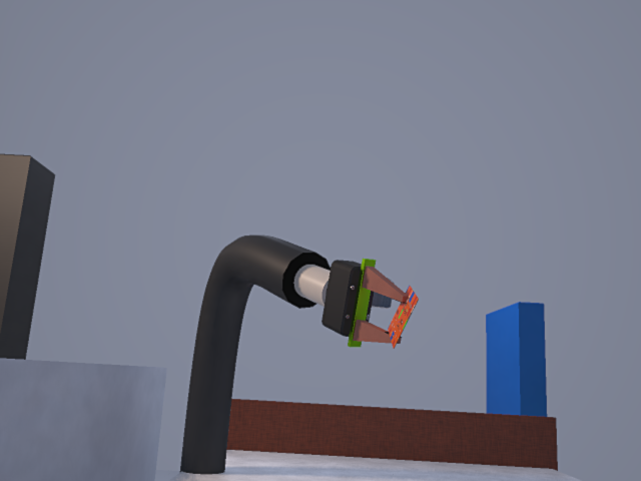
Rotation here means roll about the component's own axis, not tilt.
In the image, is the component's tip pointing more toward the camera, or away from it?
toward
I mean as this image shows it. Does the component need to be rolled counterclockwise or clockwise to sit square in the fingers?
counterclockwise
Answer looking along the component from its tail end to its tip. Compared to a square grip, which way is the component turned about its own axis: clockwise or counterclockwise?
counterclockwise
